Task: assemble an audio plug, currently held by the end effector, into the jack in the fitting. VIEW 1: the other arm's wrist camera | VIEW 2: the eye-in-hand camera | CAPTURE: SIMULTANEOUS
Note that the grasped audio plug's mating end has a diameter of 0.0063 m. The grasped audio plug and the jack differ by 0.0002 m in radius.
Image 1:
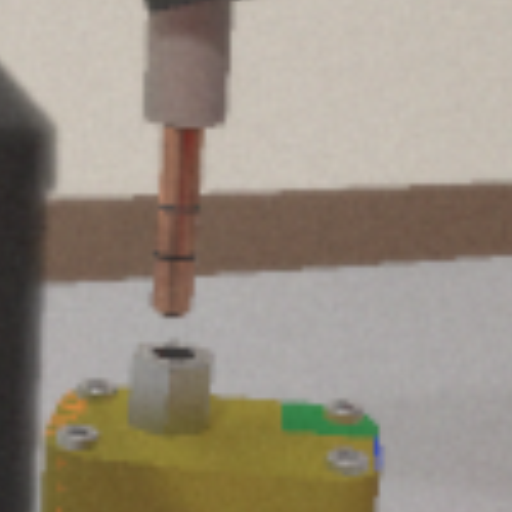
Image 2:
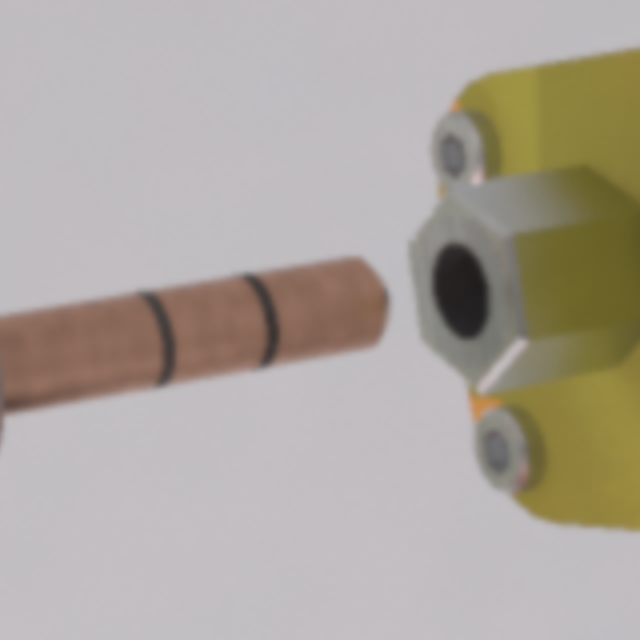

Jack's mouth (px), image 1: [173, 353]
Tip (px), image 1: [171, 313]
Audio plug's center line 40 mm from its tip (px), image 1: [187, 53]
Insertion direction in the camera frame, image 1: [-0.03, 0.99, 0.17]
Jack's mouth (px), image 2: [461, 291]
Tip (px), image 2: [371, 300]
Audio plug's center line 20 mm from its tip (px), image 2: [102, 347]
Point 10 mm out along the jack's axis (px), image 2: [332, 313]
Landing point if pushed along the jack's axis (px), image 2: [453, 286]
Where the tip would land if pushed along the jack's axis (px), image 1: [168, 352]
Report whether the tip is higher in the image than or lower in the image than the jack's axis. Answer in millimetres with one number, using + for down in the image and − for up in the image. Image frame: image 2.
-0.4
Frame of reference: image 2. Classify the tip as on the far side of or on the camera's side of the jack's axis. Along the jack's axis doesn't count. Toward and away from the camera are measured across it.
Far side
